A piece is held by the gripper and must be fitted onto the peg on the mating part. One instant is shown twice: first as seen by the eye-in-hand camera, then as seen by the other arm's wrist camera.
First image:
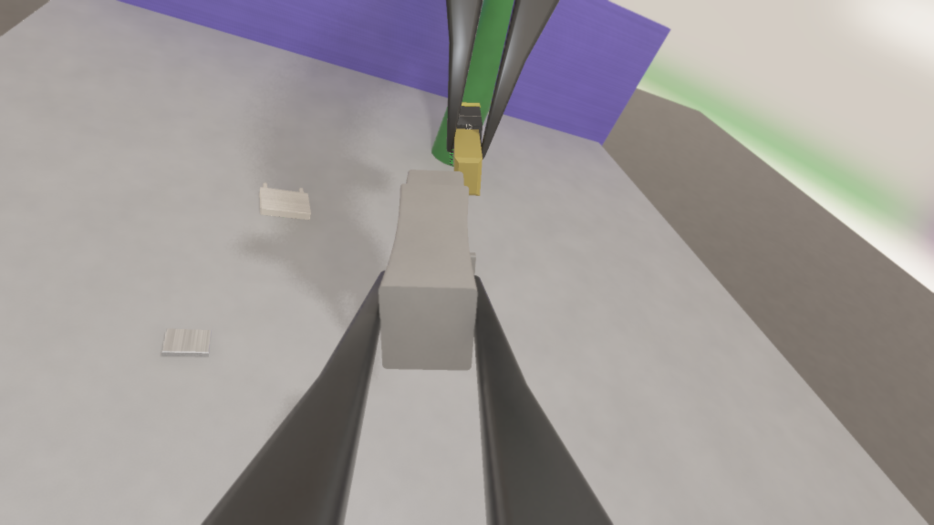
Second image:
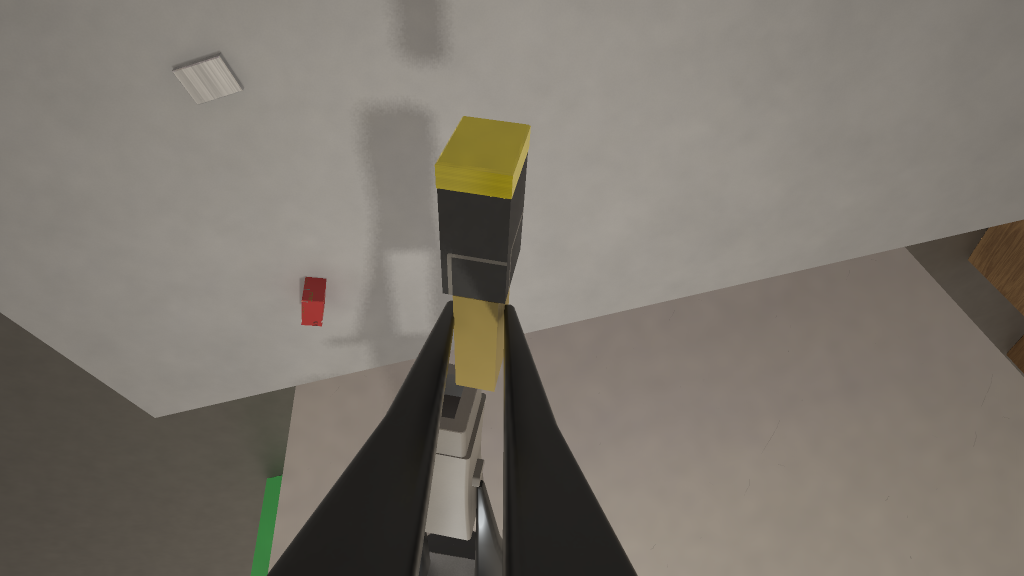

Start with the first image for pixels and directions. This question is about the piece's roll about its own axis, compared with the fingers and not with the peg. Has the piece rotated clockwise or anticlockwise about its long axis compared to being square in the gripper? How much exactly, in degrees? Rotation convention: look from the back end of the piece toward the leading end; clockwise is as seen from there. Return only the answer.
anticlockwise, 2°
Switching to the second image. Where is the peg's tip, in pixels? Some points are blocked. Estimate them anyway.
(481, 368)
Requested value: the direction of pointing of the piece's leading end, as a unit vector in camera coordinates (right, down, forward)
[0.05, -0.74, -0.67]
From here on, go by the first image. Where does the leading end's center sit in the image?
(435, 202)
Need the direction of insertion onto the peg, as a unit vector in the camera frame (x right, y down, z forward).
[-0.02, -0.55, 0.83]
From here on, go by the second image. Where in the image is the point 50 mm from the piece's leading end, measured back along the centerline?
(447, 460)
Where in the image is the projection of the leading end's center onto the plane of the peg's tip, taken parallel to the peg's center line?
(441, 356)
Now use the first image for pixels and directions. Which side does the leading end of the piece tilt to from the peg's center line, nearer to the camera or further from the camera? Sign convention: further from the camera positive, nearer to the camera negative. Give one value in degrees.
1
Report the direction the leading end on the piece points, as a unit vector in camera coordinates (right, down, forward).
[-0.03, -0.53, 0.84]
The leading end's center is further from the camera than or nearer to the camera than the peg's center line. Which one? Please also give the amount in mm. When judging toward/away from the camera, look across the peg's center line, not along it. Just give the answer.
further, 2 mm
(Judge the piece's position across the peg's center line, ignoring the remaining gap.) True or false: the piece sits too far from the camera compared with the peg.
True
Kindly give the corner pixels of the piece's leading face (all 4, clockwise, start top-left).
(407, 169), (463, 171), (460, 233), (408, 231)
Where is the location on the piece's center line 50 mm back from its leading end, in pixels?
(431, 259)
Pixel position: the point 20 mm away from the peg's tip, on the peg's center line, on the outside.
(468, 196)
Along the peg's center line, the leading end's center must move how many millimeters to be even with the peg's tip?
23 mm
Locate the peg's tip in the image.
(467, 178)
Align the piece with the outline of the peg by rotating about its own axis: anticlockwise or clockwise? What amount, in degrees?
anticlockwise, 1°
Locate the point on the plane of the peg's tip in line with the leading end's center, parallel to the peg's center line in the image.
(436, 181)
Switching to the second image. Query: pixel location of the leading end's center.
(443, 394)
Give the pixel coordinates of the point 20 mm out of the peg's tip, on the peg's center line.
(481, 400)
